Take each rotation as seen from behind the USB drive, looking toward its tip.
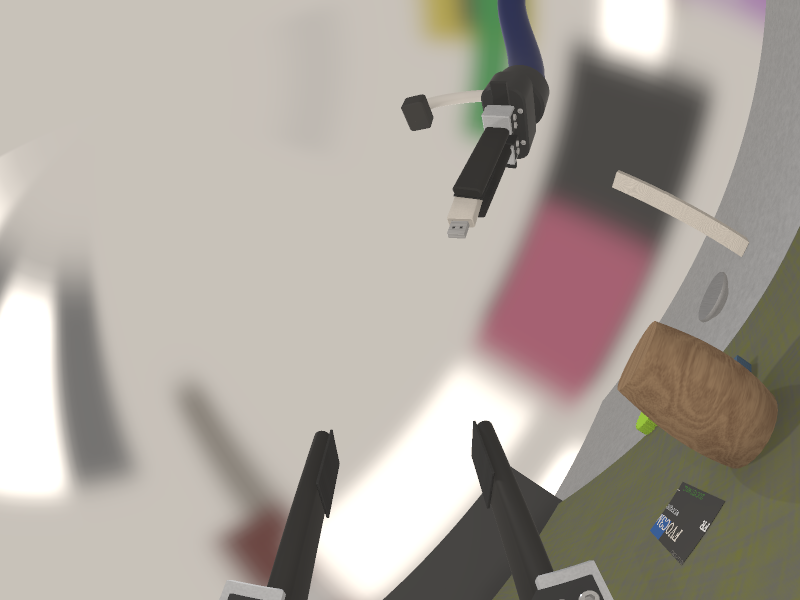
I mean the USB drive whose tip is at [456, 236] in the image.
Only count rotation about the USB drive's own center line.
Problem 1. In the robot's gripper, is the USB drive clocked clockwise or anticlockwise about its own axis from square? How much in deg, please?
4° clockwise
